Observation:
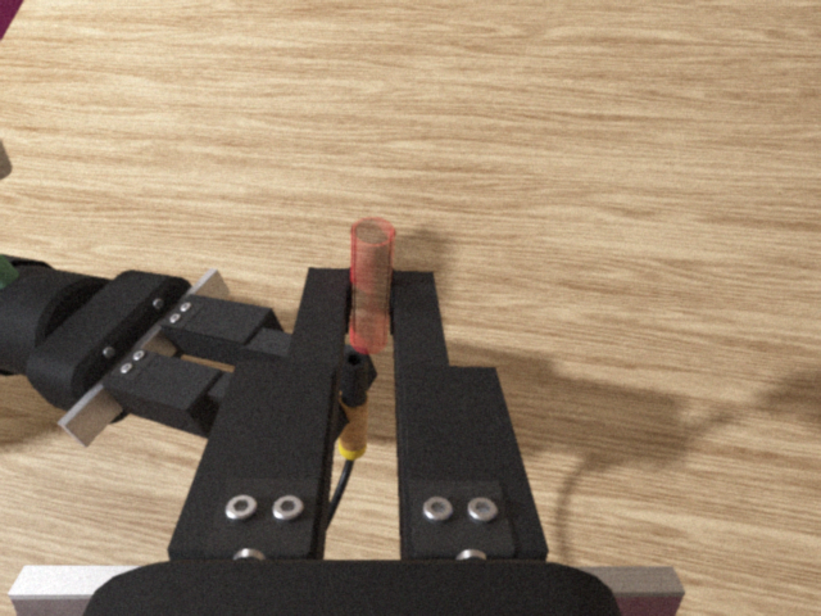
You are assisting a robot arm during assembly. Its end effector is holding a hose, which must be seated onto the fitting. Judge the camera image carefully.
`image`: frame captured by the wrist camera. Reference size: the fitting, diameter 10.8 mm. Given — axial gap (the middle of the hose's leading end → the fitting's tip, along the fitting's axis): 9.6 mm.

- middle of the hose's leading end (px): [368, 340]
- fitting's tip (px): [354, 359]
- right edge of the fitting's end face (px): [365, 359]
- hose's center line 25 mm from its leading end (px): [370, 294]
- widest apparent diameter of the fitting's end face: 23 px
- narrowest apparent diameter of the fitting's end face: 18 px
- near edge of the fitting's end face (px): [353, 368]
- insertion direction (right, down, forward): [-0.09, 0.66, 0.75]
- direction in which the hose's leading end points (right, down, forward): [-0.08, 0.65, 0.75]
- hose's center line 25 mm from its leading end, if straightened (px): [370, 293]
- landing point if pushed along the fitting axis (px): [368, 356]

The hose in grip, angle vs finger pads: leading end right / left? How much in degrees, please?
0.3° left

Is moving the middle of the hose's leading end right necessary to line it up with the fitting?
no

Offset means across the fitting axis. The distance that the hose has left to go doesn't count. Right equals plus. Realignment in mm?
-5.1 mm
